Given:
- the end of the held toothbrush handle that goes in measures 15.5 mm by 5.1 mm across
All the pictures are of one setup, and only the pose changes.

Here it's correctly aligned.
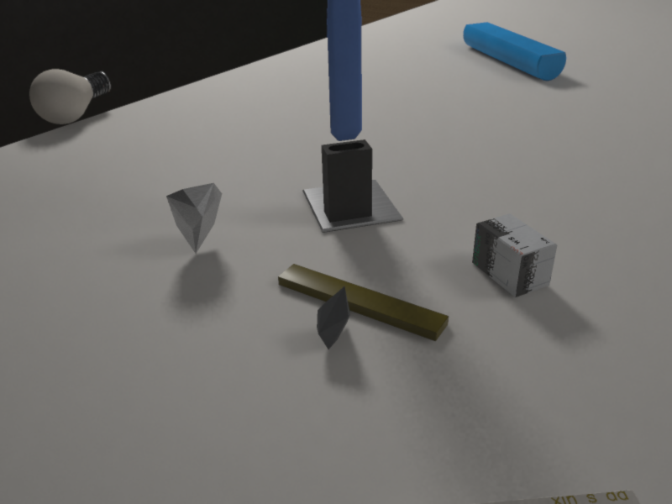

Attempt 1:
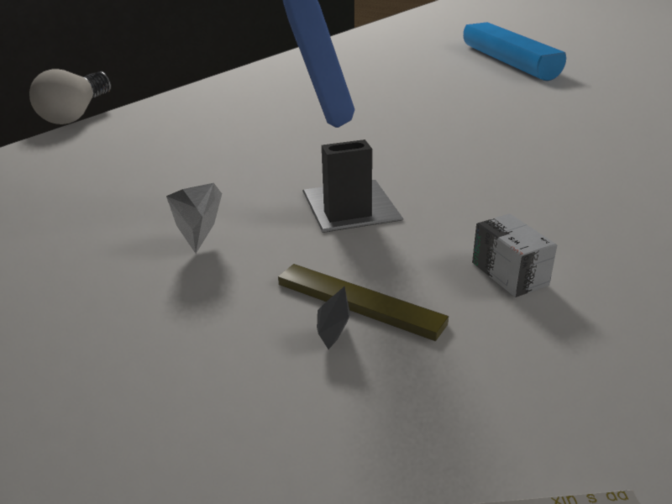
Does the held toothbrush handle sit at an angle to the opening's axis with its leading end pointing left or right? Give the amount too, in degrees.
17.0 degrees right
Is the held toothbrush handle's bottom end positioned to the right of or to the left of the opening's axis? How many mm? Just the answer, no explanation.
1 mm left
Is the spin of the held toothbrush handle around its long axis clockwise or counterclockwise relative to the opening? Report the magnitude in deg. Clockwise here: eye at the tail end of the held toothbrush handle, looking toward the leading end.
12.7 degrees counterclockwise
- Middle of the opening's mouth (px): (346, 146)

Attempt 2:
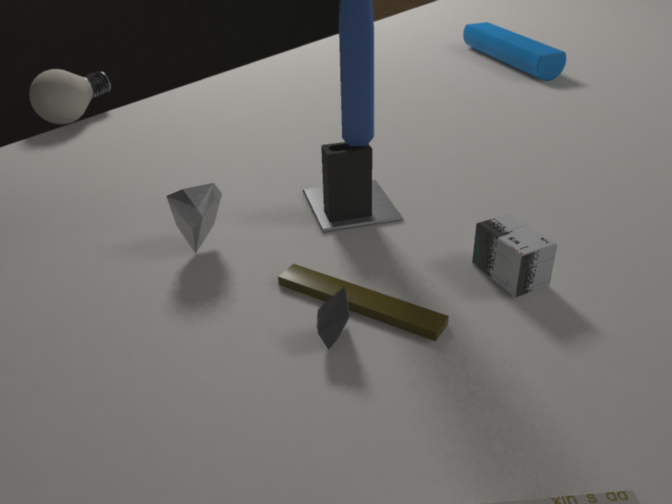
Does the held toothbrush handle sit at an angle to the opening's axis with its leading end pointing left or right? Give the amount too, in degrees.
0.4 degrees right
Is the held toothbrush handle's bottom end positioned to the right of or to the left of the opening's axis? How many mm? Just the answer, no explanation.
6 mm right
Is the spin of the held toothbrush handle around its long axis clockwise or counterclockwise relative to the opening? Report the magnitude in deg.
14.1 degrees clockwise
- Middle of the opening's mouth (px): (346, 146)

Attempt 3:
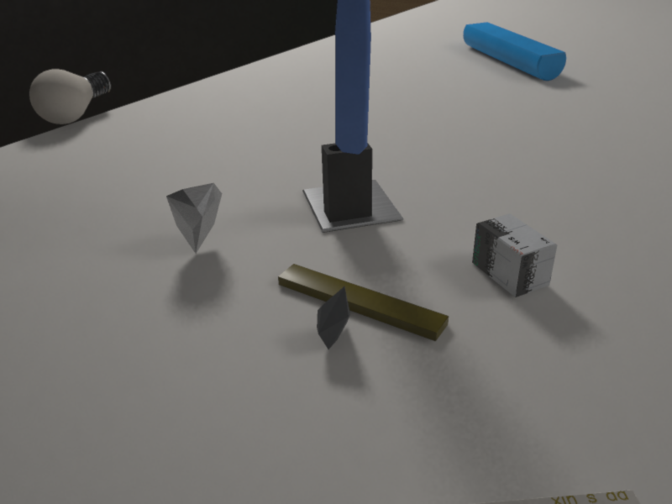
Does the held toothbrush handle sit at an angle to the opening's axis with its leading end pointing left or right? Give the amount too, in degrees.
1.6 degrees left
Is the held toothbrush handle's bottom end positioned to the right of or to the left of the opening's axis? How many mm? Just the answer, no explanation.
2 mm right
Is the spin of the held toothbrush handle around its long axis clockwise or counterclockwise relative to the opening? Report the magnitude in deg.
31.0 degrees clockwise
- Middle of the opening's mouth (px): (346, 146)

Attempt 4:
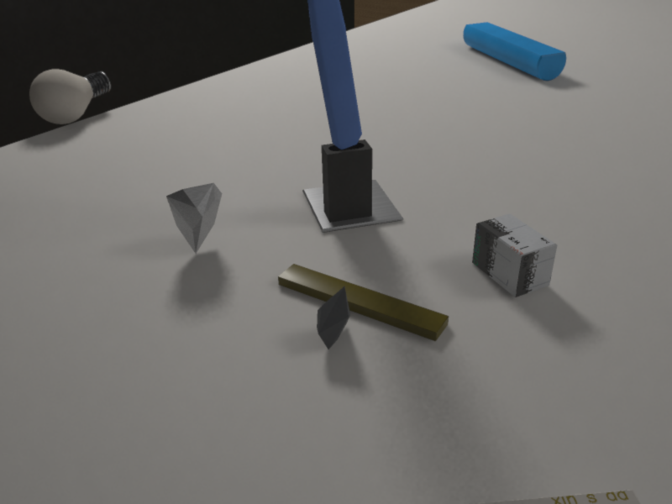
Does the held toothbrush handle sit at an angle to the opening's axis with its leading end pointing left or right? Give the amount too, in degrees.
8.0 degrees right
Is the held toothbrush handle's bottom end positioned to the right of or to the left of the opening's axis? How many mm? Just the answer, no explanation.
1 mm right
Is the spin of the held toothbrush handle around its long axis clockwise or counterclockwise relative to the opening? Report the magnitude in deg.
10.5 degrees counterclockwise
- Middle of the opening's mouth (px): (346, 146)

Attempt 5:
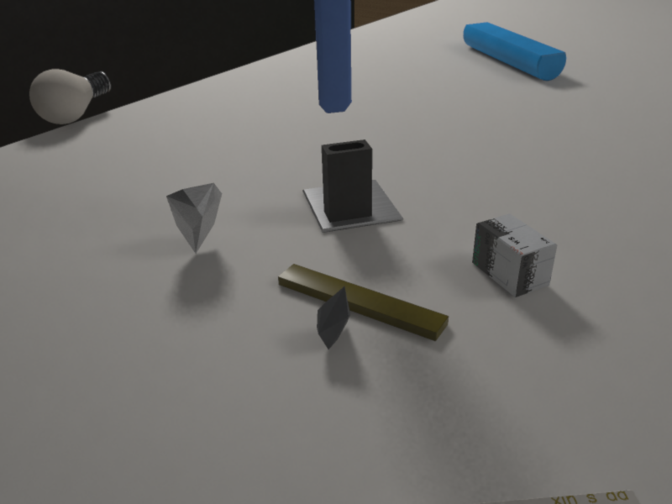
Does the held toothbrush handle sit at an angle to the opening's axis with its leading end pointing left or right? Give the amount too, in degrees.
0.0 degrees
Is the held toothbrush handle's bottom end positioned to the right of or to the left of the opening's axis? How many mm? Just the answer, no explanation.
5 mm left
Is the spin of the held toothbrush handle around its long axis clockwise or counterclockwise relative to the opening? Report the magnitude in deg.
1.9 degrees clockwise
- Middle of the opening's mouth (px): (346, 146)

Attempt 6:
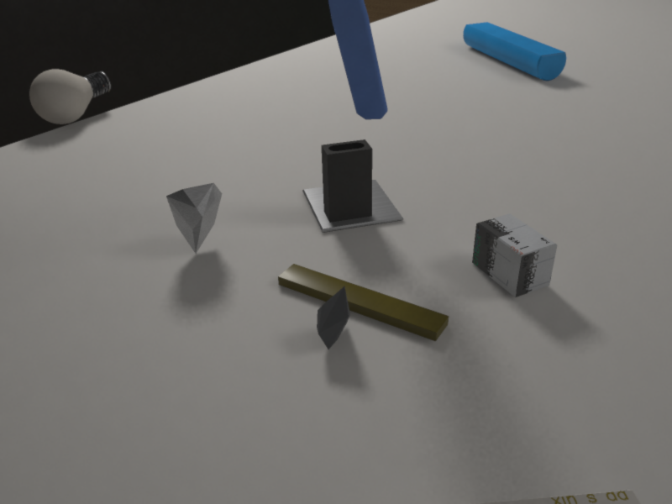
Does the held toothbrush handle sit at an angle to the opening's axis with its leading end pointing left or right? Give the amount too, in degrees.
10.9 degrees right
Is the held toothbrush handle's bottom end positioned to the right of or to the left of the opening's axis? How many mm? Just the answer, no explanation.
13 mm right
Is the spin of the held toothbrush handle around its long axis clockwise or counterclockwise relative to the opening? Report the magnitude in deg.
29.6 degrees clockwise
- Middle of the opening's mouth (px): (346, 146)

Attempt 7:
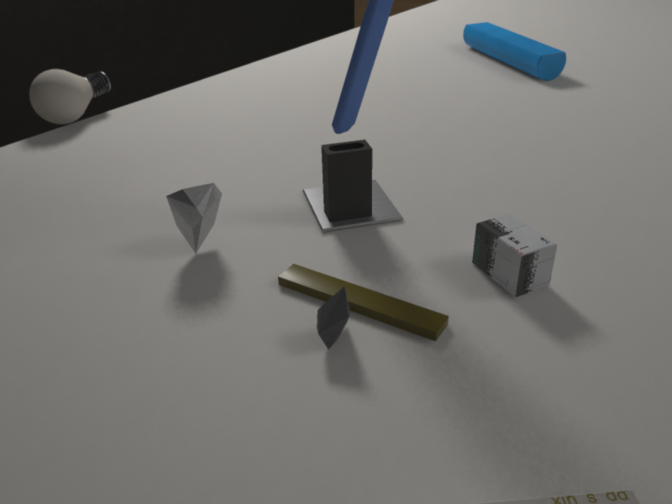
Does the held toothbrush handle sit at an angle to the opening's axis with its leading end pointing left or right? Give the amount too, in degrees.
16.7 degrees left
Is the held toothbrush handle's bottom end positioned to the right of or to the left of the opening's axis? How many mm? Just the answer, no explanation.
2 mm left
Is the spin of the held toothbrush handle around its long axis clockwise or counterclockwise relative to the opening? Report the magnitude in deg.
36.7 degrees counterclockwise
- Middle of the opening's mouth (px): (346, 146)
